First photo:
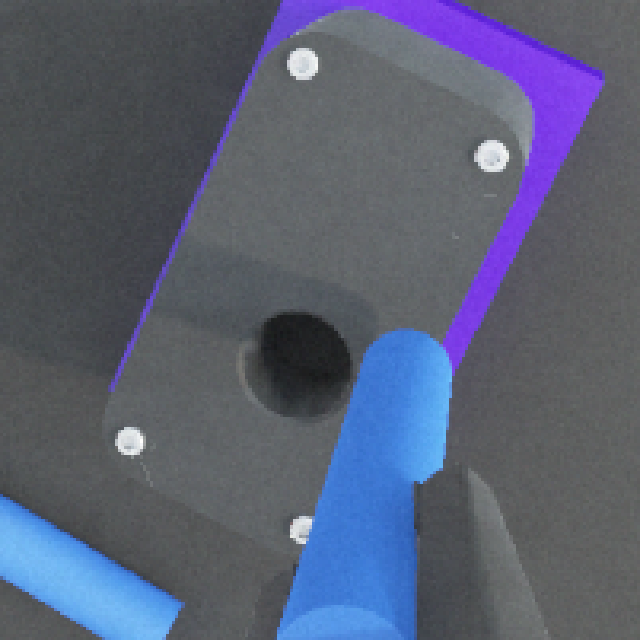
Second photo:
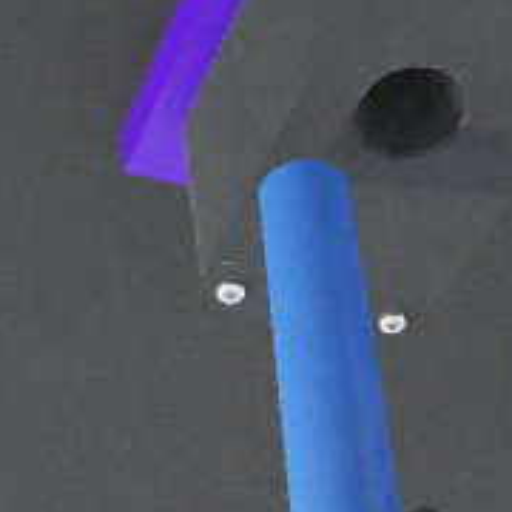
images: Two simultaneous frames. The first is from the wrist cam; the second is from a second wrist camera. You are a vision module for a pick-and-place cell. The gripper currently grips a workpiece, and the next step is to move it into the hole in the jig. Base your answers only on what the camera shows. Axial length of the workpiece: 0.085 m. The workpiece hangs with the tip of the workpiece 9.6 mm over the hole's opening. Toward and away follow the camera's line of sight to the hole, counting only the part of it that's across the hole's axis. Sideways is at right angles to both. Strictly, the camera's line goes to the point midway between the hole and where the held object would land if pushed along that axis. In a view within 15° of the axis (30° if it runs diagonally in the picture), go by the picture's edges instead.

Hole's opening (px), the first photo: (296, 367)
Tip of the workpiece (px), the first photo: (406, 373)
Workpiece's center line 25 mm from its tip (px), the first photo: (393, 434)
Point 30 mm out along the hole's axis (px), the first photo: (250, 444)
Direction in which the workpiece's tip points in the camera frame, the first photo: [0.11, -0.16, 0.98]
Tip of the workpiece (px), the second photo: (303, 191)
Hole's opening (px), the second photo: (412, 114)
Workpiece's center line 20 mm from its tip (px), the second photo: (318, 303)
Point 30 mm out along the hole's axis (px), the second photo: (460, 267)
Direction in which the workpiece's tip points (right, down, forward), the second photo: [-0.10, -0.74, 0.66]
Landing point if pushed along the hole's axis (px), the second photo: (293, 145)
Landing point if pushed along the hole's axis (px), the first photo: (414, 351)

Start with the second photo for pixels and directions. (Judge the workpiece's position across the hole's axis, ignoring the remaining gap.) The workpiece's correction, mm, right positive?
17 mm

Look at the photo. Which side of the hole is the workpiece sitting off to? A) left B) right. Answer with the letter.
A

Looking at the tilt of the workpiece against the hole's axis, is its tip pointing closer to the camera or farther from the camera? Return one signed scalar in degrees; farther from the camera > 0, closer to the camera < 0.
-1

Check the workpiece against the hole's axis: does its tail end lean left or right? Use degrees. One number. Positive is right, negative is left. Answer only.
-4

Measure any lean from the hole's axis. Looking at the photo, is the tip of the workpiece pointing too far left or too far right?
It's pointing too far right.
